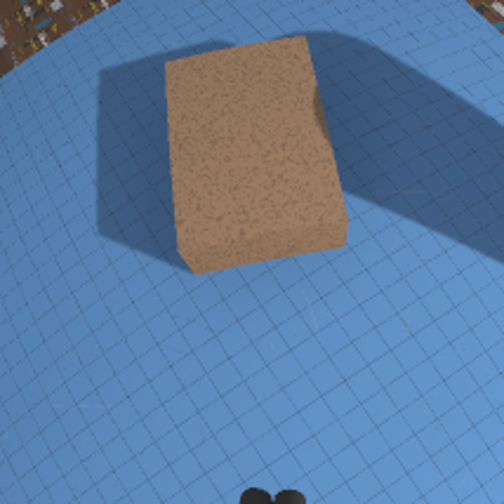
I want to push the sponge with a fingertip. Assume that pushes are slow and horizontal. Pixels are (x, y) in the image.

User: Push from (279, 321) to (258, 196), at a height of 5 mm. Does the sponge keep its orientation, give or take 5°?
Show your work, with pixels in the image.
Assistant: In the image, it goes mostly up.
The center of mass is at (250, 146). Projected to the push's height, it's at (252, 156).
The push's line passes through the center of mass.
Pushing up, through the center of mass, slides it with almost no turn.
Answer: Yes
